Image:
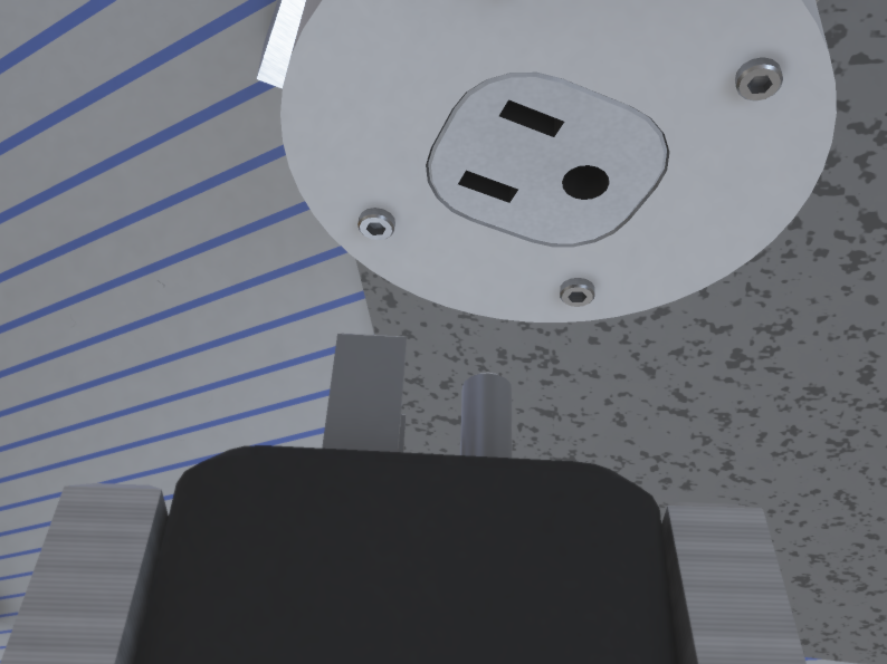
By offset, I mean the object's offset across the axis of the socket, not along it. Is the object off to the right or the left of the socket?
It's off to the left.
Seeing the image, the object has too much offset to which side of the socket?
The left
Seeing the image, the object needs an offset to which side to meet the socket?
The right
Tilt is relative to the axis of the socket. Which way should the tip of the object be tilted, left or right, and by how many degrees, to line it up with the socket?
Right, 2 degrees
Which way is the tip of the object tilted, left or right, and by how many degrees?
Left, 2 degrees
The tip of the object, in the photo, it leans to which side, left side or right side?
left
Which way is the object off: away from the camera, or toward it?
toward
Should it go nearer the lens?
No
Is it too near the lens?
Yes
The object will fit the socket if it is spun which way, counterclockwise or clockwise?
clockwise
